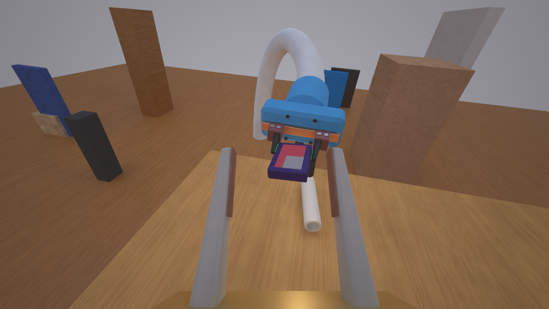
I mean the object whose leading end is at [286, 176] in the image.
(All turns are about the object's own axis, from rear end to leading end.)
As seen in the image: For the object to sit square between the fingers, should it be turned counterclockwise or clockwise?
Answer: clockwise
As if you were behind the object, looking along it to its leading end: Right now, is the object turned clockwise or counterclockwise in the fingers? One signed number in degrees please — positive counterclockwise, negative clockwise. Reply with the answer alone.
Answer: -7.0
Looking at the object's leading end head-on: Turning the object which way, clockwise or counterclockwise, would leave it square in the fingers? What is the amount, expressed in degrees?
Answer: clockwise, 7.0°
